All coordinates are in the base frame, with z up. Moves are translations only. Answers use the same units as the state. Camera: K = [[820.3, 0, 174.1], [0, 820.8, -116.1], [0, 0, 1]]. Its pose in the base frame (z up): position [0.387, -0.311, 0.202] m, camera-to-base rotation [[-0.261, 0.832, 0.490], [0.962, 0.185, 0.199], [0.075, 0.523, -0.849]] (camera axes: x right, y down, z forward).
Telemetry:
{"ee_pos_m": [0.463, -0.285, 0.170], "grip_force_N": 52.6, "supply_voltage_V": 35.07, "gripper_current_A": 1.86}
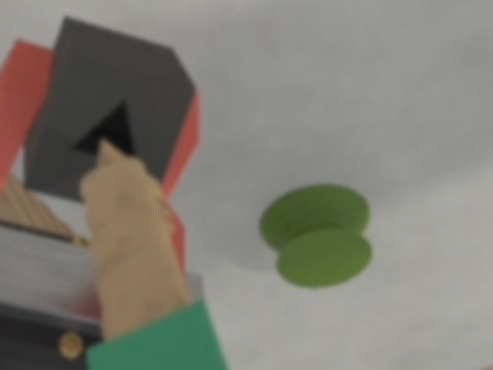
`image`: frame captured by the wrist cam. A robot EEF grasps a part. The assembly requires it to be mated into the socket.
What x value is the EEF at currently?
0.463

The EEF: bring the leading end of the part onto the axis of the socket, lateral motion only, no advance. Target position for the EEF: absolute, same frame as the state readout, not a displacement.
[0.461, -0.285, 0.169]
